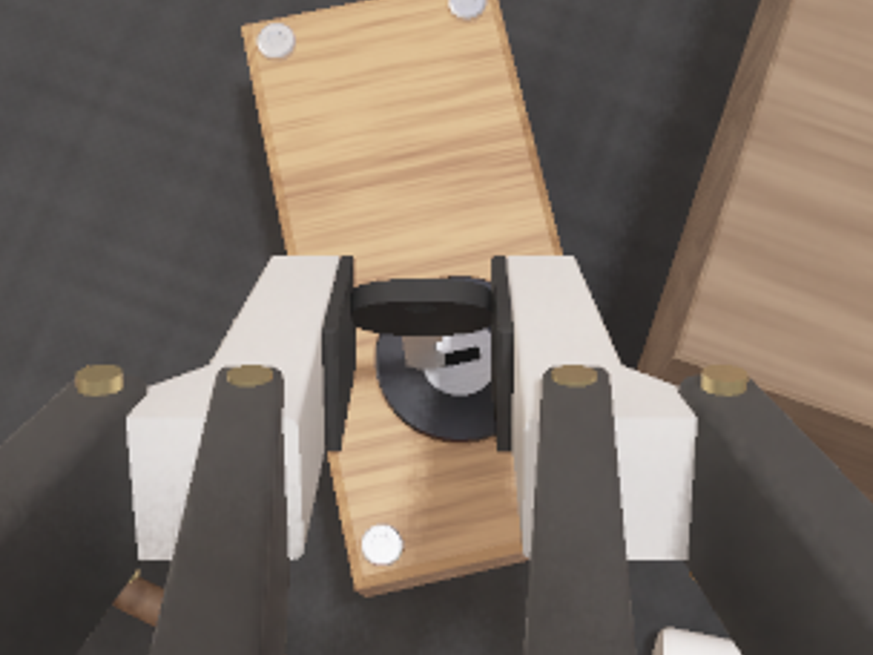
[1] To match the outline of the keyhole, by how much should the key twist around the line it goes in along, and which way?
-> Anticlockwise, 12.7°.
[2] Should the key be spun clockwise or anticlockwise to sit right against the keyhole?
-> anticlockwise
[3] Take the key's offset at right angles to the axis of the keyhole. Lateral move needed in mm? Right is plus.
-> 5 mm
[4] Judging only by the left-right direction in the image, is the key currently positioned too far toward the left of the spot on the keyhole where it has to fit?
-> Yes
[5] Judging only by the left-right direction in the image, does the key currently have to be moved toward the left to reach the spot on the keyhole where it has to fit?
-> No
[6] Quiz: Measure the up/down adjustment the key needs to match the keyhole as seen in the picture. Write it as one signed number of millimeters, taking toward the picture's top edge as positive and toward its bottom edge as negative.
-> +1 mm
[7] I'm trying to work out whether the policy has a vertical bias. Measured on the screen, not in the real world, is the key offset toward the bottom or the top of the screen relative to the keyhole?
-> Bottom
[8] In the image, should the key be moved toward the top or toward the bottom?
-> Top
